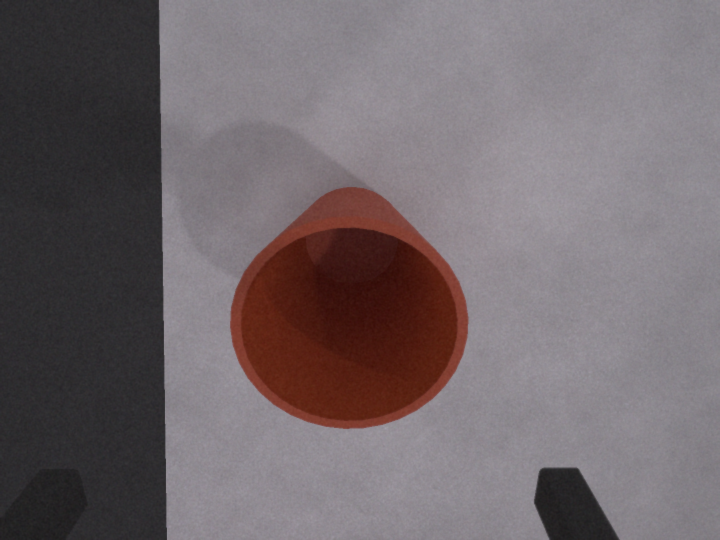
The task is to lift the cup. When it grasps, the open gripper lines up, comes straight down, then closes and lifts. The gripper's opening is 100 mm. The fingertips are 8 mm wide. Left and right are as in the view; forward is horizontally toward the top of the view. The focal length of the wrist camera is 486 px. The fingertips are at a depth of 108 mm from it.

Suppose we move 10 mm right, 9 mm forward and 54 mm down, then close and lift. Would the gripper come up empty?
Yes.
